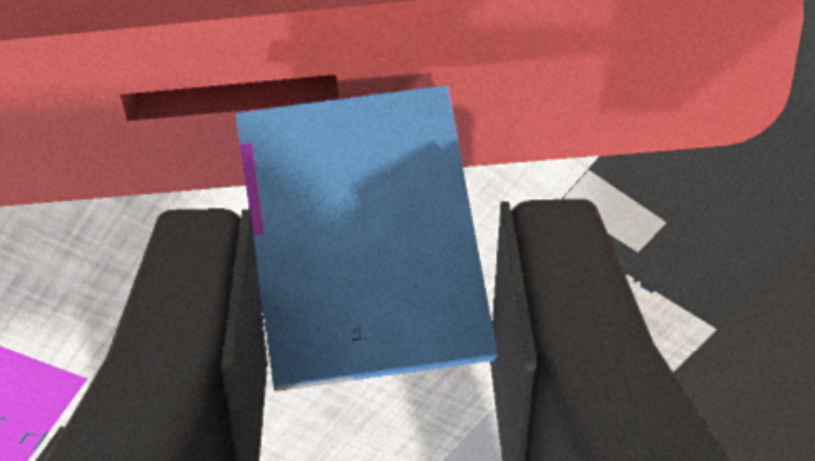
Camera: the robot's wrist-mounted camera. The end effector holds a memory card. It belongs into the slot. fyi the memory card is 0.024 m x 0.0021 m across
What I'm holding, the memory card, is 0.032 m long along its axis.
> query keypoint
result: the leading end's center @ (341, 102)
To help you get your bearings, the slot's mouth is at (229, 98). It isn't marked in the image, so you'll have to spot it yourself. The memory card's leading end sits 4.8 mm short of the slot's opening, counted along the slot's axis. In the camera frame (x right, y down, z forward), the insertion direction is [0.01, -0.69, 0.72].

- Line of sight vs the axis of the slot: 29.9 deg
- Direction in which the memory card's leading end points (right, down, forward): [-0.14, -0.96, 0.24]
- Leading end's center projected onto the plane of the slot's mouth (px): (342, 81)
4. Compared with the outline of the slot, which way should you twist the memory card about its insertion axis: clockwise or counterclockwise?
Twist it counterclockwise.
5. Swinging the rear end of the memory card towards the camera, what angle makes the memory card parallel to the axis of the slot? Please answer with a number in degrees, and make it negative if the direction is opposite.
+31.5
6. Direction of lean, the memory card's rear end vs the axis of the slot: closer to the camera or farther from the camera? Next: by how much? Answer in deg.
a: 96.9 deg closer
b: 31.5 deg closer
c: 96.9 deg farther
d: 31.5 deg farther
d
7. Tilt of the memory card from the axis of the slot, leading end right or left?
Left
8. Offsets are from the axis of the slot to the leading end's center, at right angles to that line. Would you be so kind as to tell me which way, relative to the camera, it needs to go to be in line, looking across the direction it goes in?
Away from the camera
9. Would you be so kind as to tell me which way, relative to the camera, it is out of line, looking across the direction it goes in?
Toward the camera
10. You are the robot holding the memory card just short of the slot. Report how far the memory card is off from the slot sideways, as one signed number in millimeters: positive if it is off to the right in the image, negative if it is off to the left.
+13 mm
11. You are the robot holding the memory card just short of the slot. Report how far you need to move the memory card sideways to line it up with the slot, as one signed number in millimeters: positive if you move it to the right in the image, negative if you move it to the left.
-13 mm
